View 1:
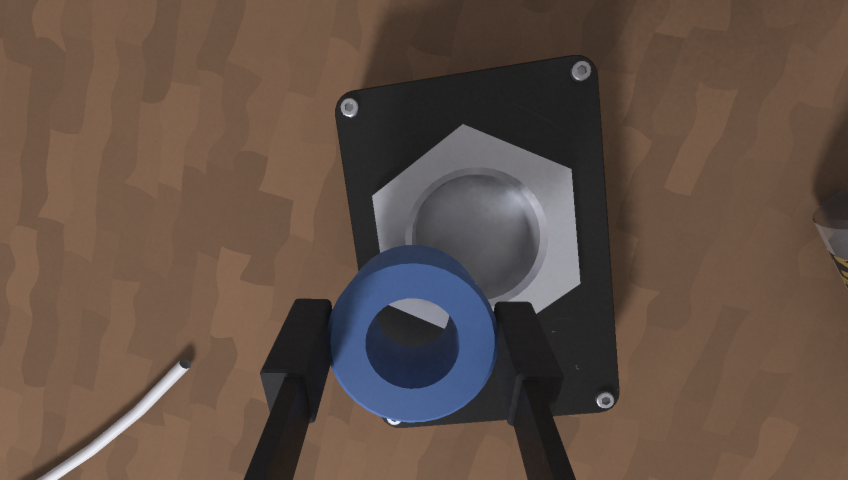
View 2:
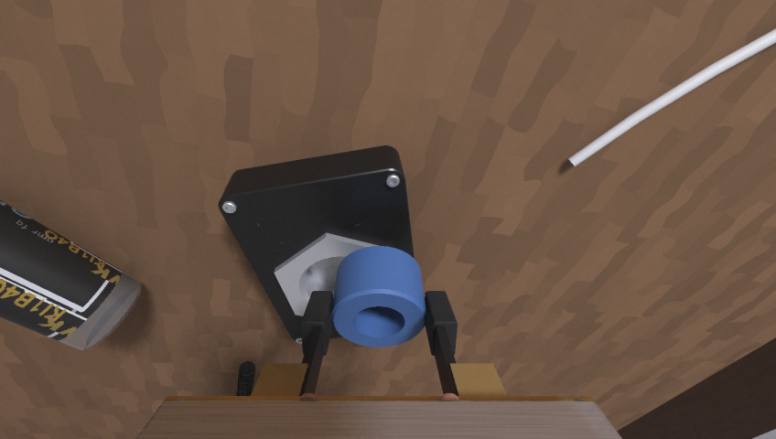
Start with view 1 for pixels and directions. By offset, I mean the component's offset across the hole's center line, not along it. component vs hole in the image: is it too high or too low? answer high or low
low

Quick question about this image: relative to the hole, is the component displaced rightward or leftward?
It's displaced leftward.

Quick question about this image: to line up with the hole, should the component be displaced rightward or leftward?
It should be displaced rightward.

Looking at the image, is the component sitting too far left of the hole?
Yes

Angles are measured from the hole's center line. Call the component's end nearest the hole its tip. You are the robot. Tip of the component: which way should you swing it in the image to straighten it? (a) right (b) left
a
